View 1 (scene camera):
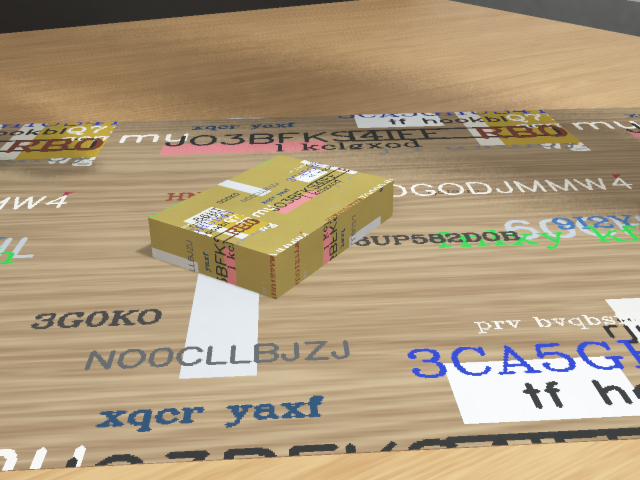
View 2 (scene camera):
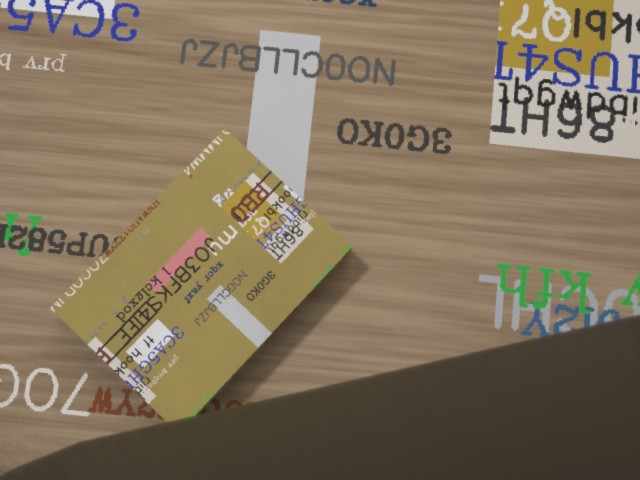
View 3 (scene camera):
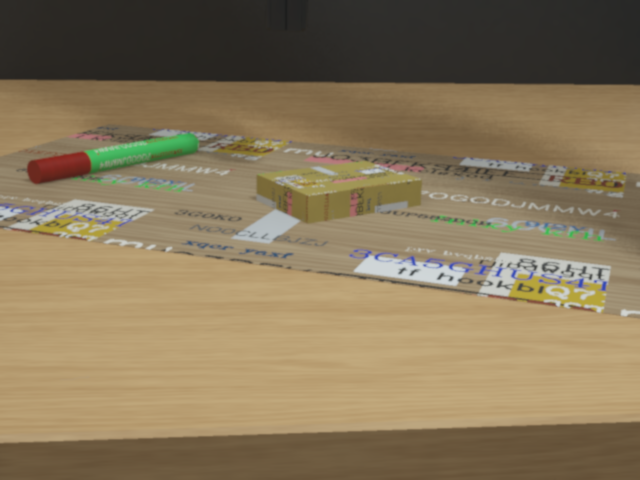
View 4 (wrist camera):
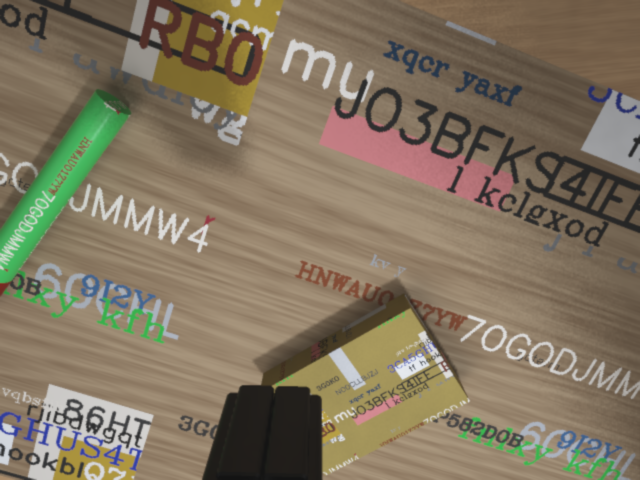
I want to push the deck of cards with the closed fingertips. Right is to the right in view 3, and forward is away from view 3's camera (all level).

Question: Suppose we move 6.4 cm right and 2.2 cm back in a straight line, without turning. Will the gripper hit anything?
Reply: No
